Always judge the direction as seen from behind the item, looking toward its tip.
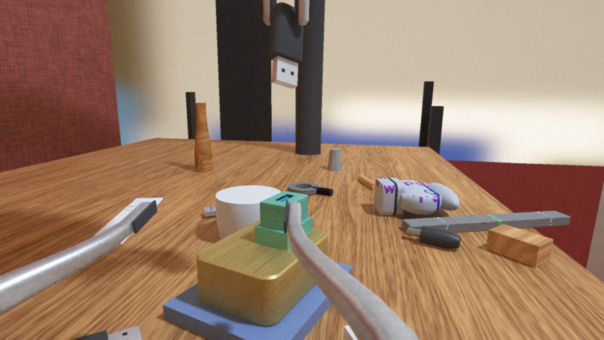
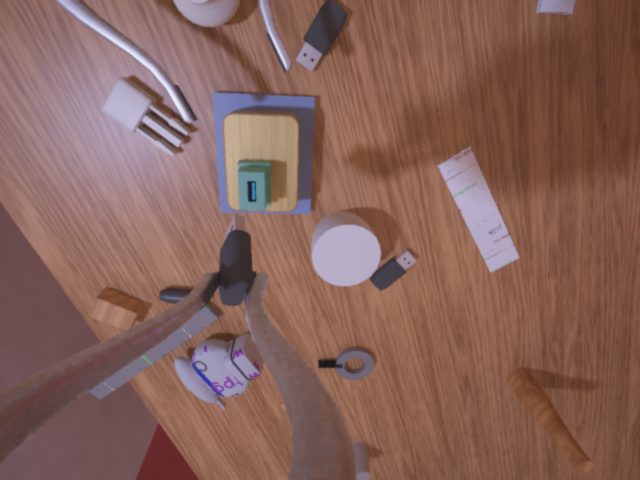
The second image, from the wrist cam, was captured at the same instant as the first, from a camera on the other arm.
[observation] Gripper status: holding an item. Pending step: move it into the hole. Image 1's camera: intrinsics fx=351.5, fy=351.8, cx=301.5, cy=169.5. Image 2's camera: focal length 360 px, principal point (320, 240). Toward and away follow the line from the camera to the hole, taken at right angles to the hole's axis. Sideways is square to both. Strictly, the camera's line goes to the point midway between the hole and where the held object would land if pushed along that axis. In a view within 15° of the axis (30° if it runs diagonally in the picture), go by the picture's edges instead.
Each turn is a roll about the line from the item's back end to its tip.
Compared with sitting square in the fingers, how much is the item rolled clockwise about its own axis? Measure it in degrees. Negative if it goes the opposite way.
29

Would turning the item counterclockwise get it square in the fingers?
Yes
